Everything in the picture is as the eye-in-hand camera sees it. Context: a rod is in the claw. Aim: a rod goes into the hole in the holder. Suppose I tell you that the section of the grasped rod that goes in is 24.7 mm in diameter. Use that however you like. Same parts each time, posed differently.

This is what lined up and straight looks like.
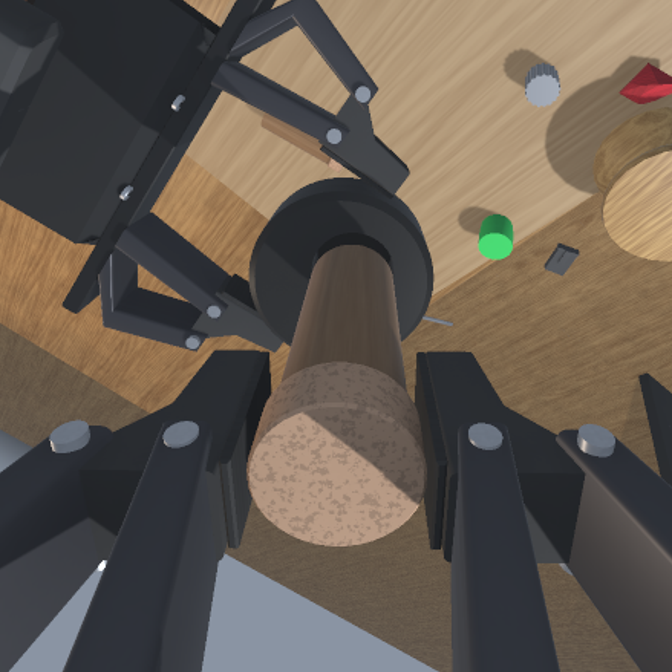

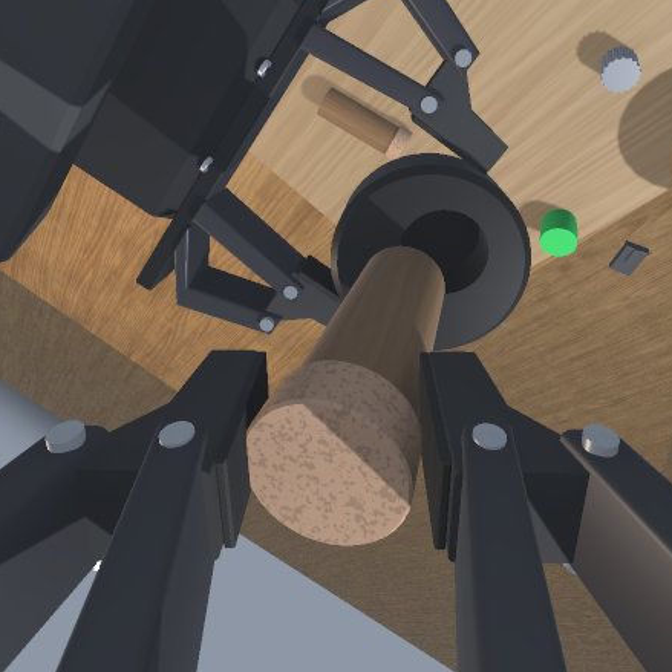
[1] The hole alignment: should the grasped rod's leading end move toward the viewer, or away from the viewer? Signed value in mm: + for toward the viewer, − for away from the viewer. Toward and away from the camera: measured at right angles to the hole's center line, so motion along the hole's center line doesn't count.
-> 8
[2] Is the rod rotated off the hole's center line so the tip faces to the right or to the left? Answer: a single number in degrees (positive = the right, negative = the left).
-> 9
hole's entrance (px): (443, 253)
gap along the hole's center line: 2 mm

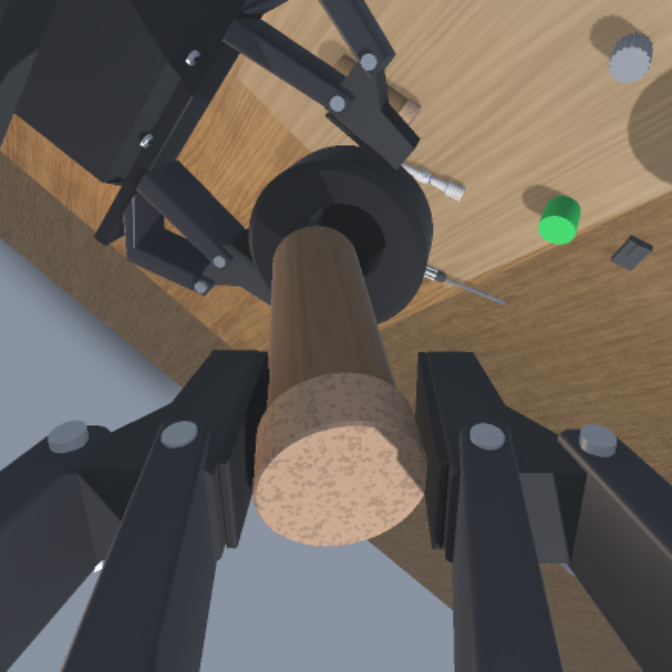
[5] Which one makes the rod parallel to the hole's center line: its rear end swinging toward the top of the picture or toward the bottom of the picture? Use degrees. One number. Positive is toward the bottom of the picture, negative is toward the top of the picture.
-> -2
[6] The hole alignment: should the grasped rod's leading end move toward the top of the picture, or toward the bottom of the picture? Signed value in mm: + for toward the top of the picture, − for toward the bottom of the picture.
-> 1
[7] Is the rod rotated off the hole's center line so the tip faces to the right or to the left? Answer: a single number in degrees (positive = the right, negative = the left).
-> -21
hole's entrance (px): (344, 243)
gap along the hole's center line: 14 mm

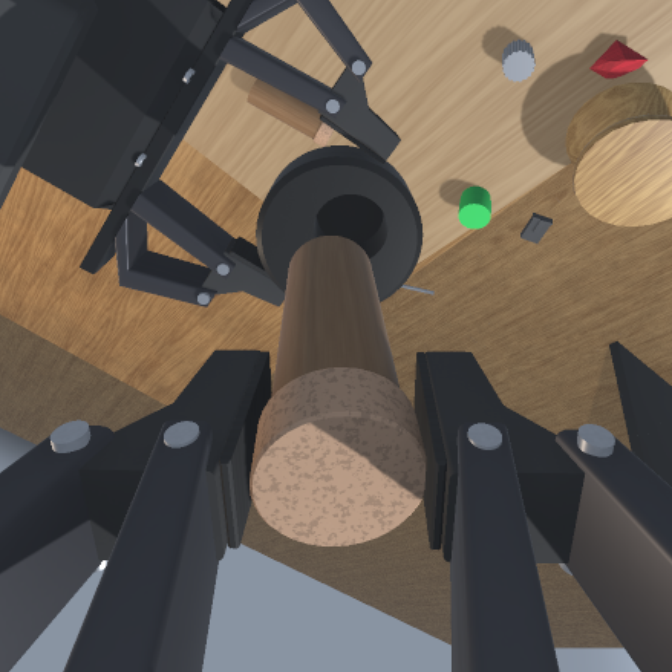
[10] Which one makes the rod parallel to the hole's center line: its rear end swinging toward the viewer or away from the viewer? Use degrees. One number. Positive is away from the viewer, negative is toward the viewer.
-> -1
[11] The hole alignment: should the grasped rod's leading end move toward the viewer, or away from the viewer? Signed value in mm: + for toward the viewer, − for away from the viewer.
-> 3
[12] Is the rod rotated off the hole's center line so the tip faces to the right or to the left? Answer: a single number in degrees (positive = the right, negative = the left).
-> -3
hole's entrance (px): (350, 229)
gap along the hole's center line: 30 mm

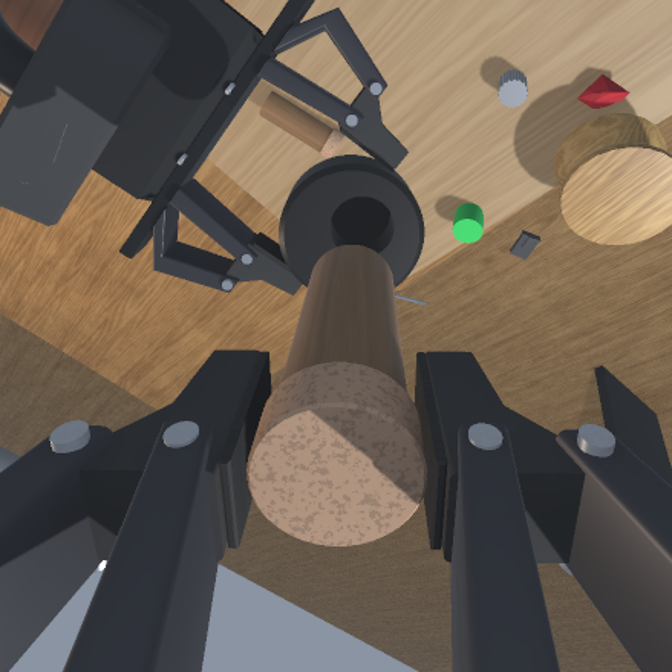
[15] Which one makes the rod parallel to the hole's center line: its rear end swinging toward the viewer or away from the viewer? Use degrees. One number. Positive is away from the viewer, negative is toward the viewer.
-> 1
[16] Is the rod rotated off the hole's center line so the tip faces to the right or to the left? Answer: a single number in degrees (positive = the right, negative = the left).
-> 3
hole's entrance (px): (362, 227)
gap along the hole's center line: 53 mm

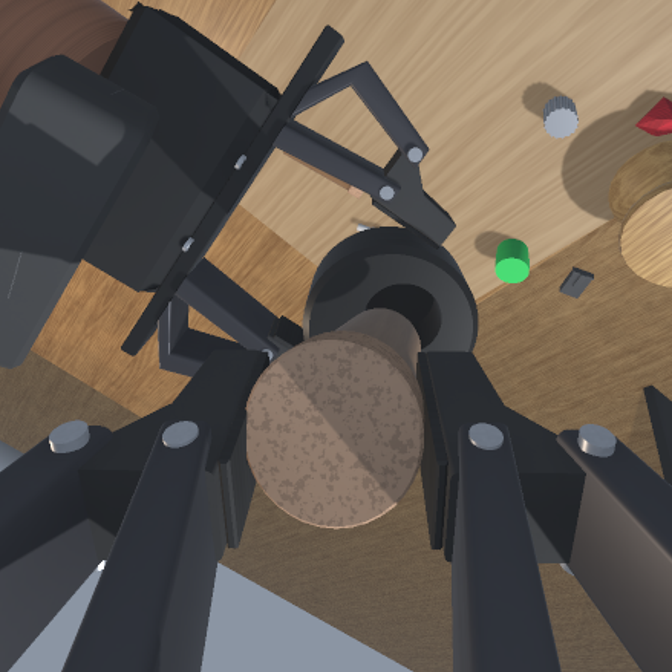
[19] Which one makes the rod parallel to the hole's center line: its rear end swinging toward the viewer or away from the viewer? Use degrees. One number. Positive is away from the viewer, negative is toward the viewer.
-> 21
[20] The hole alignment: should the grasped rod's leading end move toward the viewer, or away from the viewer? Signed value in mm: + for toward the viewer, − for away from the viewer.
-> 1
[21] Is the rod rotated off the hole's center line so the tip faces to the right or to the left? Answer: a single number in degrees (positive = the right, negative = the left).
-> 5
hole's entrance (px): (402, 319)
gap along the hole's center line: 16 mm

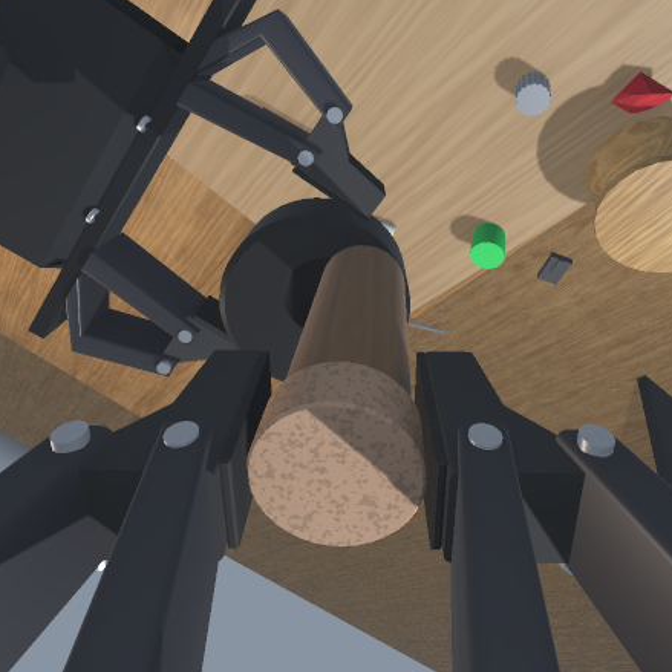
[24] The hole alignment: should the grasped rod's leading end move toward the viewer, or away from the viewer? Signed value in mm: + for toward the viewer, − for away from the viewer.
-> -7
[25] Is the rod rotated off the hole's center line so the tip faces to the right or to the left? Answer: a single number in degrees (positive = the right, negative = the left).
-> 3
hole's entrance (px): (326, 297)
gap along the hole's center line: 2 mm
